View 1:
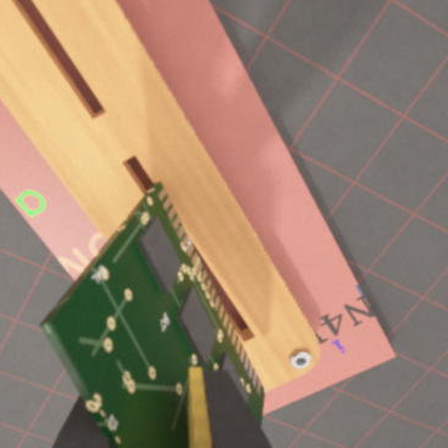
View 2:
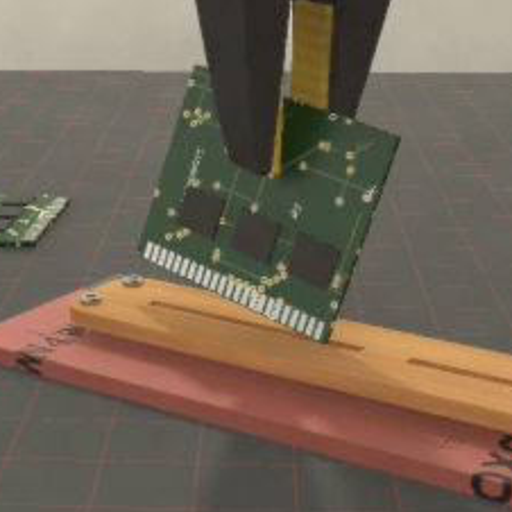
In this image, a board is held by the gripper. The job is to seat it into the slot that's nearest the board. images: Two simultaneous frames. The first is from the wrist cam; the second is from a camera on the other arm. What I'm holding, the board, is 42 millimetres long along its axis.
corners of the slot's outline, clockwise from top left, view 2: (146, 304), (154, 300), (365, 347), (358, 351)
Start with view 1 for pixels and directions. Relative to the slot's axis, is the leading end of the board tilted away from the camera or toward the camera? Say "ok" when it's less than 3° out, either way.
away
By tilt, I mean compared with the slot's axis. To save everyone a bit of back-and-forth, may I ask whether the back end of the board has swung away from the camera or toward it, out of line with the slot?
Toward
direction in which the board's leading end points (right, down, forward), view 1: [0.29, -0.32, 0.90]
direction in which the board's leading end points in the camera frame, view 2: [-0.30, 0.93, 0.23]
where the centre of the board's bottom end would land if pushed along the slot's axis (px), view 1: (208, 276)
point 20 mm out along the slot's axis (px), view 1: (206, 326)
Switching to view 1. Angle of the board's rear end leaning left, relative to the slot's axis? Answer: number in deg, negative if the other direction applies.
18
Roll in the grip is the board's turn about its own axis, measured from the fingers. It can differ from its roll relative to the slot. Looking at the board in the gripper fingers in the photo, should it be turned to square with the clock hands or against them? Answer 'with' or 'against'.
with
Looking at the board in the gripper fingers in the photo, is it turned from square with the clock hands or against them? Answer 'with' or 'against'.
against
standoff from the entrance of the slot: 4.8 mm
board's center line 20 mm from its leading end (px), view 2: (257, 204)
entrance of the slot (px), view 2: (250, 324)
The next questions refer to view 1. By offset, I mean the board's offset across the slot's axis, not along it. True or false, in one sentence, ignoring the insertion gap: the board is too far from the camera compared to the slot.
True, it is too far from the camera.
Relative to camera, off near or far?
Far
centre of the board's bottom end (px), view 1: (212, 290)
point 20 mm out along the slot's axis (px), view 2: (252, 229)
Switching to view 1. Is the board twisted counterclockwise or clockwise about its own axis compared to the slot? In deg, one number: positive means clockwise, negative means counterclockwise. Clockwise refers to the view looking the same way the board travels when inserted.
3
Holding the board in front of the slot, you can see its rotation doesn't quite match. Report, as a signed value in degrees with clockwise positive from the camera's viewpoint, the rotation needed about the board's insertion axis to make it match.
-3 degrees
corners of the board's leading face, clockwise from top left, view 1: (155, 185), (162, 182), (264, 387), (257, 389)
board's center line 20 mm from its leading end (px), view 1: (188, 363)
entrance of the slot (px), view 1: (194, 257)
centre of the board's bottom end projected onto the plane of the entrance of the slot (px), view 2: (226, 319)
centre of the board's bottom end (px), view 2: (226, 297)
